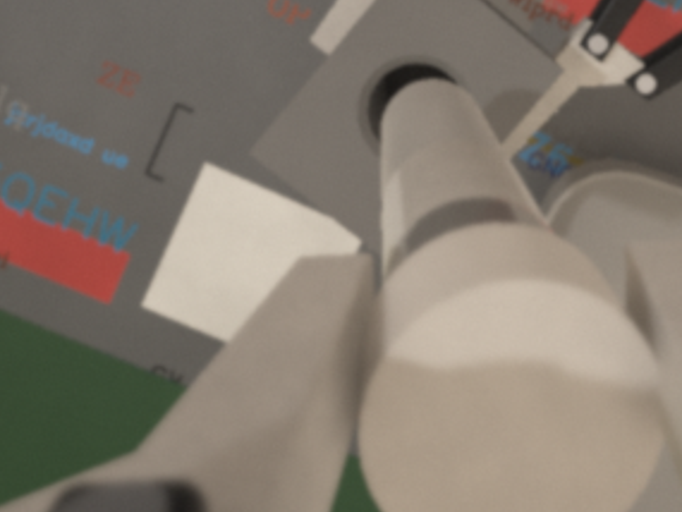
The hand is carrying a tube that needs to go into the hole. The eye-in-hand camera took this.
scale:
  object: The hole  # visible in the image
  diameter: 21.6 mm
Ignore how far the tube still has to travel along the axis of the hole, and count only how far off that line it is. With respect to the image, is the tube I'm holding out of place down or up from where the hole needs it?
up
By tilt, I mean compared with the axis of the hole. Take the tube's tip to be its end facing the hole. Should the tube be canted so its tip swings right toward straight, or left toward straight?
Right
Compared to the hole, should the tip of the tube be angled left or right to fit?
Right.
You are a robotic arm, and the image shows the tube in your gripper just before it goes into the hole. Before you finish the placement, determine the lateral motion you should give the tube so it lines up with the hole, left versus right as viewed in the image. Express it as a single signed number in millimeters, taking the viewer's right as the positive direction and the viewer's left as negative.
-4.3 mm
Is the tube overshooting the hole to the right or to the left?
right
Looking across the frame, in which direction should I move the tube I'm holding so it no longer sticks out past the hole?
To the left.
